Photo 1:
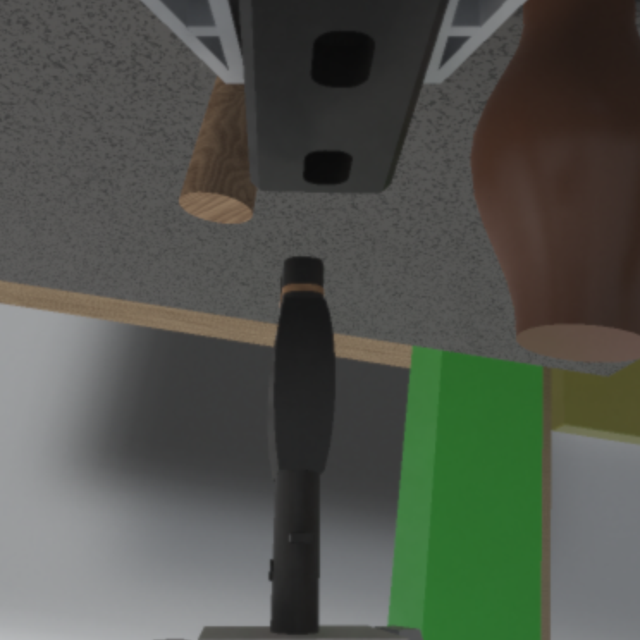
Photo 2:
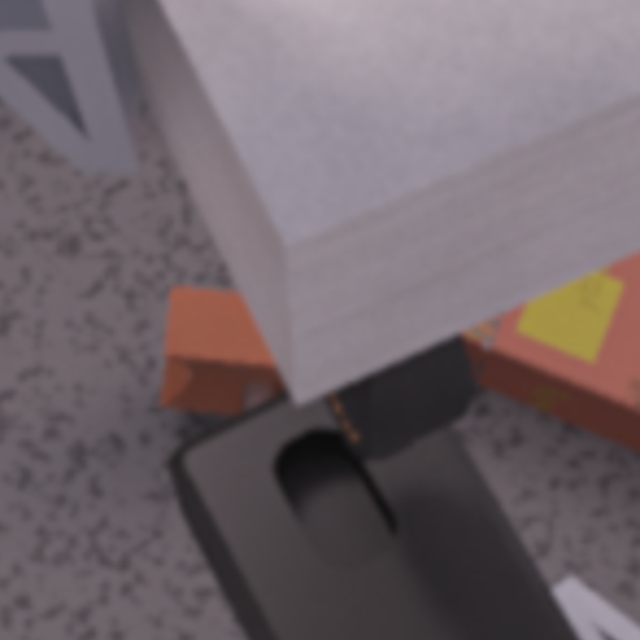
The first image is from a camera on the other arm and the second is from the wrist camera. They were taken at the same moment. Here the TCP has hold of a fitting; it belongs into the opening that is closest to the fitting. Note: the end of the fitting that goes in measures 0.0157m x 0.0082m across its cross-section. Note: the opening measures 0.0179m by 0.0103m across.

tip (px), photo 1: (301, 269)
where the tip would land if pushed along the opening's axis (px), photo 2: (365, 465)
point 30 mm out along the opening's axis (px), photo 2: (326, 402)
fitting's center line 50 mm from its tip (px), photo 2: (365, 190)
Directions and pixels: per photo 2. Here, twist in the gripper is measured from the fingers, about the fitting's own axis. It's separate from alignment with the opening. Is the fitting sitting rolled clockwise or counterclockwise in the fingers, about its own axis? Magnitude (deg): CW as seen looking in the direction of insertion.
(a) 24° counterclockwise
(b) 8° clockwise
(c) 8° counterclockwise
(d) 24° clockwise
a
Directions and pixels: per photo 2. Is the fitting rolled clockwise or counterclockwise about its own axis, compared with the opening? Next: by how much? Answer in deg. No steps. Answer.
clockwise, 3°
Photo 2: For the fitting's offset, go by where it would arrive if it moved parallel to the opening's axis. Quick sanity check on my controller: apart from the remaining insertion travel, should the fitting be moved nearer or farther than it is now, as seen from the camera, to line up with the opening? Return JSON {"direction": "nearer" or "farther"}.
{"direction": "nearer"}
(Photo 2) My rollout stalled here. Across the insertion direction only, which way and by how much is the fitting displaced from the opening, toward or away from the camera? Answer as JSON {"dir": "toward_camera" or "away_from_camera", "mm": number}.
{"dir": "away_from_camera", "mm": 3.7}
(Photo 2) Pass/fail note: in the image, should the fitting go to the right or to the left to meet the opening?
To the left
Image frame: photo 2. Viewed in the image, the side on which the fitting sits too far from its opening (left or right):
Right
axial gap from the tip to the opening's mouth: 2.23 cm
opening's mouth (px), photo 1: (327, 168)
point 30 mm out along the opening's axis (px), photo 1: (327, 304)
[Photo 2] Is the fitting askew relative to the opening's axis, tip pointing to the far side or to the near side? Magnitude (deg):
far side, 1°
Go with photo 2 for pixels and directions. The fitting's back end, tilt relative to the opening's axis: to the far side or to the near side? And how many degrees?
near side, 1°
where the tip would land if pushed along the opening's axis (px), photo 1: (303, 170)
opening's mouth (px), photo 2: (334, 497)
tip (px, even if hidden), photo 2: (363, 395)
